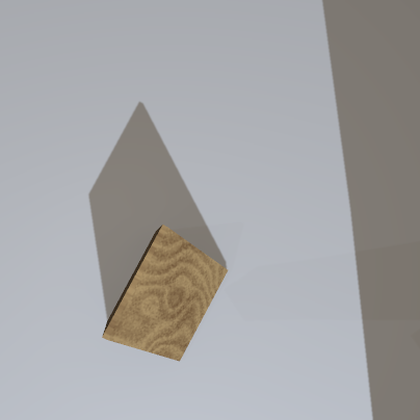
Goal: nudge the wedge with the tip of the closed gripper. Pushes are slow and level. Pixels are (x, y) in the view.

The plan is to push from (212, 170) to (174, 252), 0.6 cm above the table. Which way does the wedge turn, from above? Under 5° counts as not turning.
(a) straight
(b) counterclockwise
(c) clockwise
a
